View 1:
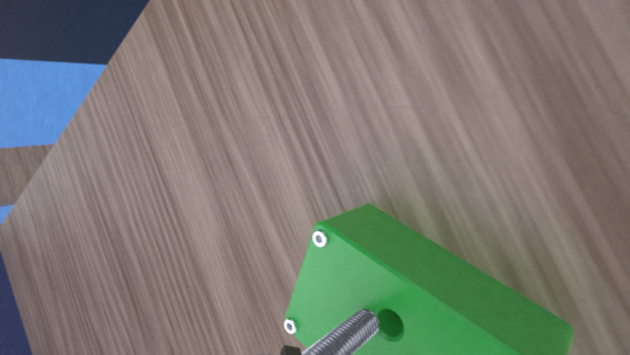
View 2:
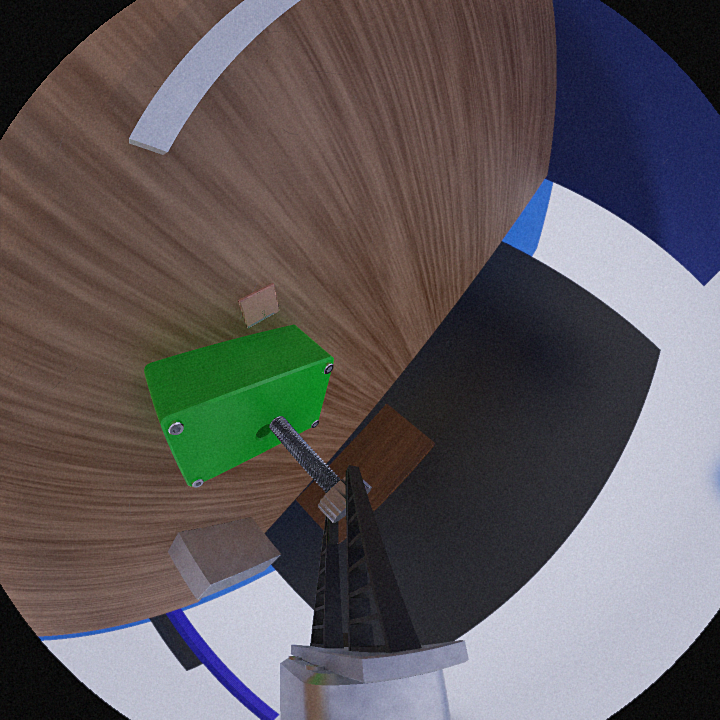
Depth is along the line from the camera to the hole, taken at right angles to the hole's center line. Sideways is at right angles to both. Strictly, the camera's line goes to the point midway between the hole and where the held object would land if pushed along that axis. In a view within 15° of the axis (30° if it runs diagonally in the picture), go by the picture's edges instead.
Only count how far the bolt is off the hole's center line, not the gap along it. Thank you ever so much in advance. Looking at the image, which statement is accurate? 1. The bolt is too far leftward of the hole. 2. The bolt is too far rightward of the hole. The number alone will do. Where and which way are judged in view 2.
2
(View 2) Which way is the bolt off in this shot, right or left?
It's off to the right.
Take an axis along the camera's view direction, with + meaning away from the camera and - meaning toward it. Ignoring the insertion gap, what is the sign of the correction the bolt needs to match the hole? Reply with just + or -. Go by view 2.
+
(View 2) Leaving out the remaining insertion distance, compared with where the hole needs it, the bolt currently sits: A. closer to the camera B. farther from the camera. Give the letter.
A
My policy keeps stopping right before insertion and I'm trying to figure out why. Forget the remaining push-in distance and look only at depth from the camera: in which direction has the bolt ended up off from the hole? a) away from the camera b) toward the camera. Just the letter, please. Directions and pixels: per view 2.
b
